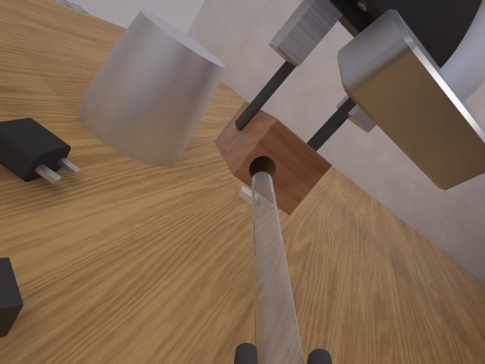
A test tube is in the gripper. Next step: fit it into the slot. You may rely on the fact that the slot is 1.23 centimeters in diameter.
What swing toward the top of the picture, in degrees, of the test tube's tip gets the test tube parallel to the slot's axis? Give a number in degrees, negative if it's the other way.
-2
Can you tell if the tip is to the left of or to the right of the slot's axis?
left
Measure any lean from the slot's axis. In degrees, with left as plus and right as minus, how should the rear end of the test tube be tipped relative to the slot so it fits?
-12°
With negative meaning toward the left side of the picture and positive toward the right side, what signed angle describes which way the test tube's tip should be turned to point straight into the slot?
-12°
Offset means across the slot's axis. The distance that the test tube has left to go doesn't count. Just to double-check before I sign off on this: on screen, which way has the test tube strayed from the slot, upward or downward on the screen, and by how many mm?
Downward, 1.6 mm
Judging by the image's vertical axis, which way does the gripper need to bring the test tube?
Up
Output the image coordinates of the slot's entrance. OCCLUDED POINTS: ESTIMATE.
[262, 169]
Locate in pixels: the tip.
[261, 180]
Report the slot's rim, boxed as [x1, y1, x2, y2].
[249, 155, 275, 182]
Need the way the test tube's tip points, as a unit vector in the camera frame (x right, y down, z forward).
[0.03, -0.35, 0.93]
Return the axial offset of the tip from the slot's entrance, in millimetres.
10.4 mm
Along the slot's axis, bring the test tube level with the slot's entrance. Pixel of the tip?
[256, 173]
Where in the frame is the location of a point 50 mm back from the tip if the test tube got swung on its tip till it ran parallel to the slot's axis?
[305, 237]
